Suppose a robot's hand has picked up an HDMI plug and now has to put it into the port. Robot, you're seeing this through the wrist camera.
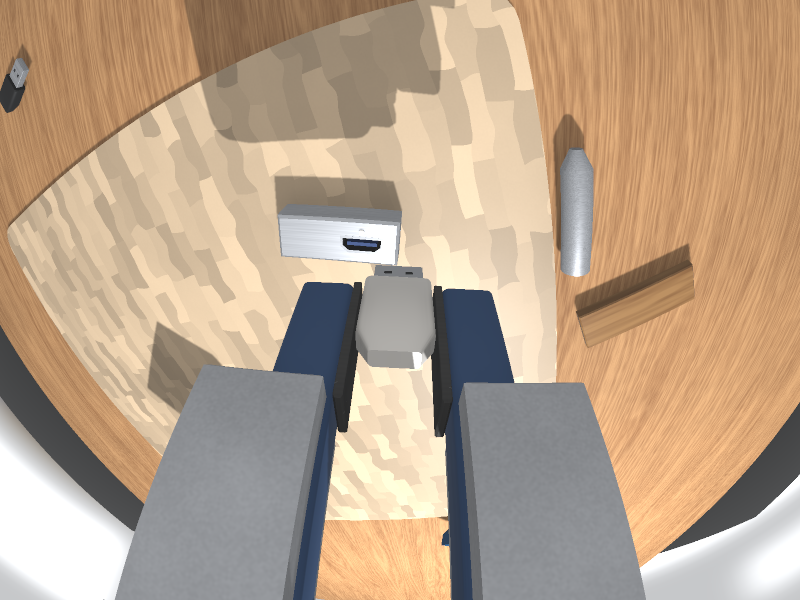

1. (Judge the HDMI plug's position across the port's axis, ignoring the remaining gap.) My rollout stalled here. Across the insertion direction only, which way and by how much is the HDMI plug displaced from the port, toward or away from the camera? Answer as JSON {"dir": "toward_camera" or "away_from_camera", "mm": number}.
{"dir": "toward_camera", "mm": 7.2}

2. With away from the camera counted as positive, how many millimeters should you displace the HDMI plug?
7.2 mm

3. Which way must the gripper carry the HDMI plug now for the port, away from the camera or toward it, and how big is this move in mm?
Away from the camera, 7.2 mm.

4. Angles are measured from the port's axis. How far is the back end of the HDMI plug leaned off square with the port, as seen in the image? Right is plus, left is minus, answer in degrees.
2°

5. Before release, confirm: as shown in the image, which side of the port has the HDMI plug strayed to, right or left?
Right
